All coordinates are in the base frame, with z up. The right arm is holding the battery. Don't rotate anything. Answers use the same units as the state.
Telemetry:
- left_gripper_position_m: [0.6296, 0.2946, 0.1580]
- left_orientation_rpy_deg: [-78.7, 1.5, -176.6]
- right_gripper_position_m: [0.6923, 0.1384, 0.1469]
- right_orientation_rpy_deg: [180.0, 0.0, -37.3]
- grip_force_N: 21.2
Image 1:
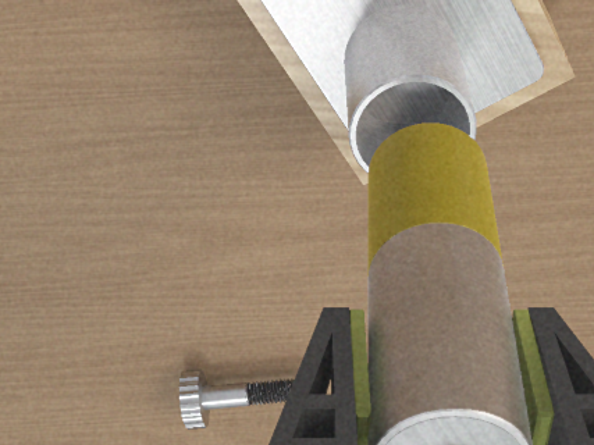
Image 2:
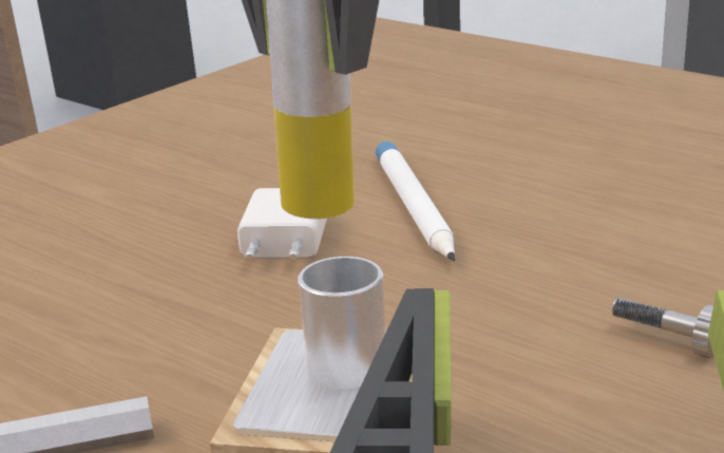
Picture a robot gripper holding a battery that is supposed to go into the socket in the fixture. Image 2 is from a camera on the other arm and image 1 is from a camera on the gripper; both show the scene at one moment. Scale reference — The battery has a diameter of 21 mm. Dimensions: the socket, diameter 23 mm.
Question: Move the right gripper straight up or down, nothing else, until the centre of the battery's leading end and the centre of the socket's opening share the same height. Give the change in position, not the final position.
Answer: [0.0000, 0.0000, -0.0255]
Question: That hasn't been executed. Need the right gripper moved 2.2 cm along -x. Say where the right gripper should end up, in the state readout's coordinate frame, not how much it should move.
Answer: [0.6703, 0.1384, 0.1469]
